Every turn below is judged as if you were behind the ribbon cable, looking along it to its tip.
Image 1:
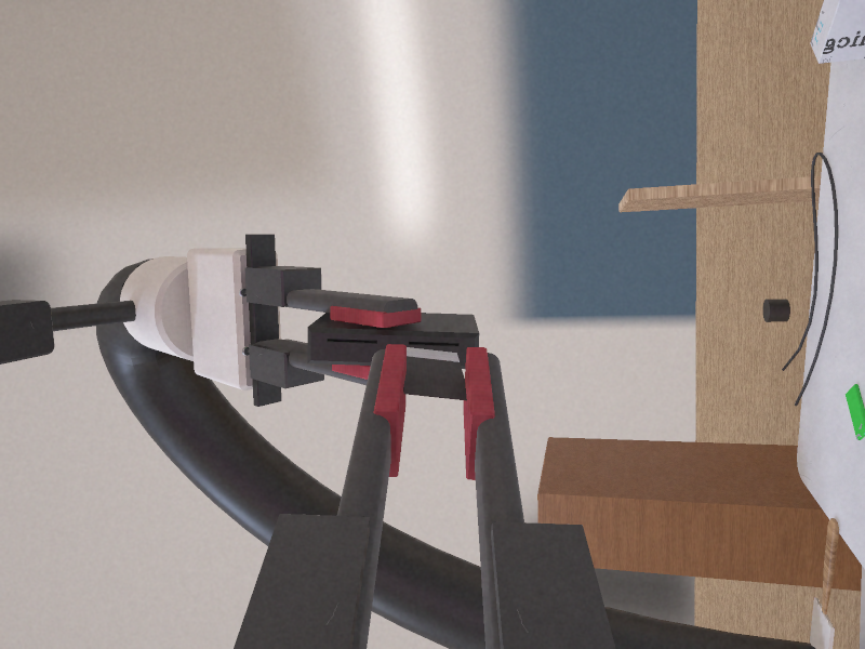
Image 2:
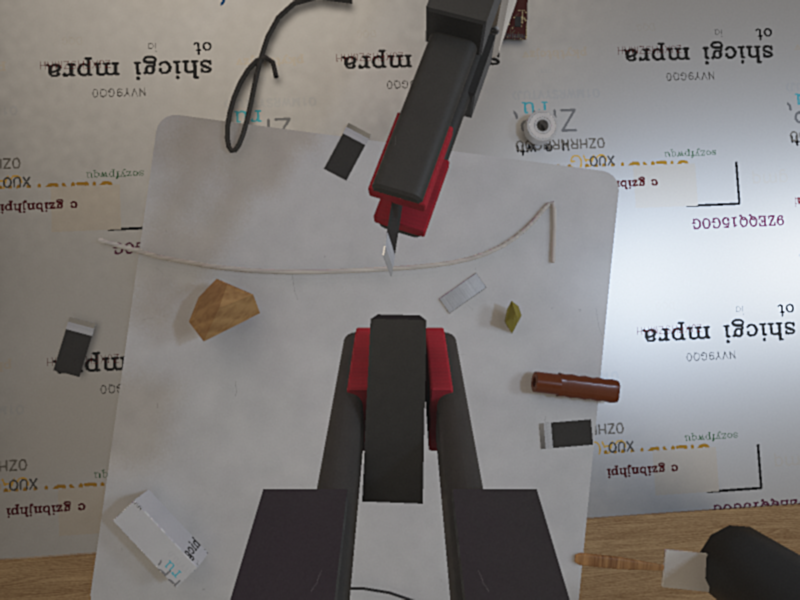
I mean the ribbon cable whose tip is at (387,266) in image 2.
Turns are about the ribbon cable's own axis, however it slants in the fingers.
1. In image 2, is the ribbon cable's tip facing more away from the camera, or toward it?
toward

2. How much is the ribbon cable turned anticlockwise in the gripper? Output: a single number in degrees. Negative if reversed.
-6.3

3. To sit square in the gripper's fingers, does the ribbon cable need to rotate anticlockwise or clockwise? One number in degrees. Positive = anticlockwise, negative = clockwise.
6.3
